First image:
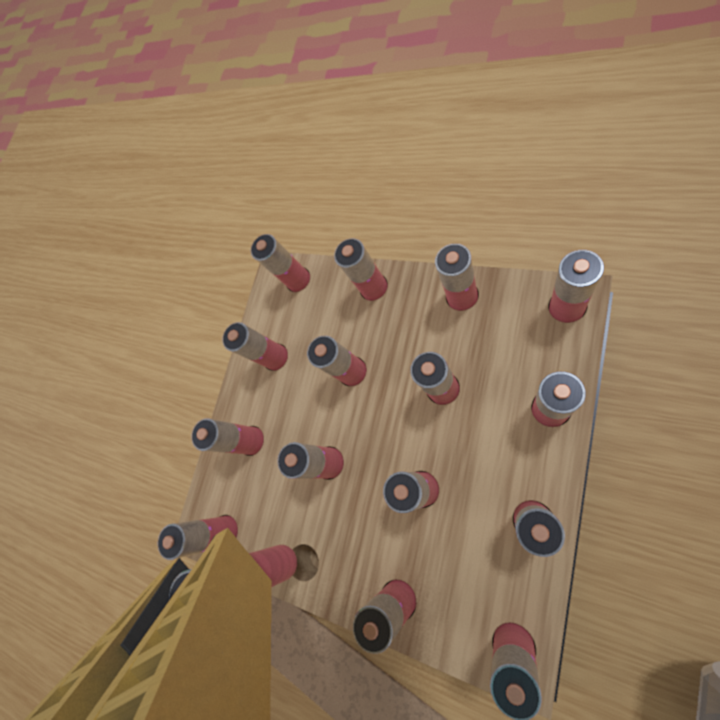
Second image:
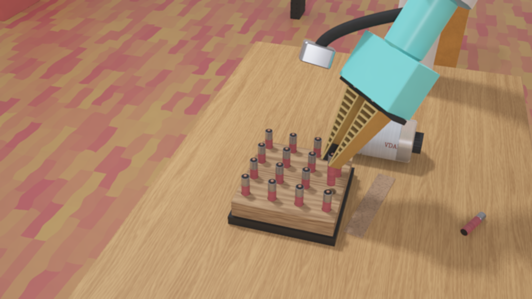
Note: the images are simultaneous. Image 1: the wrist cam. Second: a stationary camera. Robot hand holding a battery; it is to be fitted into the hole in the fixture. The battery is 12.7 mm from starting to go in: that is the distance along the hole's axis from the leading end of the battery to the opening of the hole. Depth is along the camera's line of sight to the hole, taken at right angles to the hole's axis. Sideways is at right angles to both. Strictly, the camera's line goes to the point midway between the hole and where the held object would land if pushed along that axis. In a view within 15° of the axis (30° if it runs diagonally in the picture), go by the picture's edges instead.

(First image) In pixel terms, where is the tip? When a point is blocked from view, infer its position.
(281, 562)
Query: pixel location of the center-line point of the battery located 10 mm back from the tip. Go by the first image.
(266, 568)
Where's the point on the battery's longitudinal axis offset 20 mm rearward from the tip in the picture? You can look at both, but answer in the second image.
(331, 170)
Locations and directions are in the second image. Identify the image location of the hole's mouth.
(331, 191)
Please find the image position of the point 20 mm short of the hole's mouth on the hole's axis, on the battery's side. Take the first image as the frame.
(272, 575)
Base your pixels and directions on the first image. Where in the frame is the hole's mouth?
(303, 562)
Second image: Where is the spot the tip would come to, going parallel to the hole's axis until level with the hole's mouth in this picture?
(330, 191)
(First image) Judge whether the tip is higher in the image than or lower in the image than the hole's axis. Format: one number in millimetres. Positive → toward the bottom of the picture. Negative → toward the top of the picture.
-2
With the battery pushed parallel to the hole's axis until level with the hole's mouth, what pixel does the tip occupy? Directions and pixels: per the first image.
(300, 555)
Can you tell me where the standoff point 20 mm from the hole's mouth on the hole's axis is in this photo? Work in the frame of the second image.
(333, 178)
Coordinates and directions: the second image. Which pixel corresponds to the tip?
(330, 184)
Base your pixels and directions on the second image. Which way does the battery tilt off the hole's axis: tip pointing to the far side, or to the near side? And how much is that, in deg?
2.5° to the near side
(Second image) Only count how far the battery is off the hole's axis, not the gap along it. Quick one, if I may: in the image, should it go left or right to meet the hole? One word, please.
right
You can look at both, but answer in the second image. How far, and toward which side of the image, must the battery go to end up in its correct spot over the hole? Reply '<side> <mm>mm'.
right 2mm
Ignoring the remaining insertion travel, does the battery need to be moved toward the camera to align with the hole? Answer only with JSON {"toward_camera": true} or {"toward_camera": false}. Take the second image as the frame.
{"toward_camera": false}
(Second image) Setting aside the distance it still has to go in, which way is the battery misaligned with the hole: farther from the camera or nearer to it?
Nearer
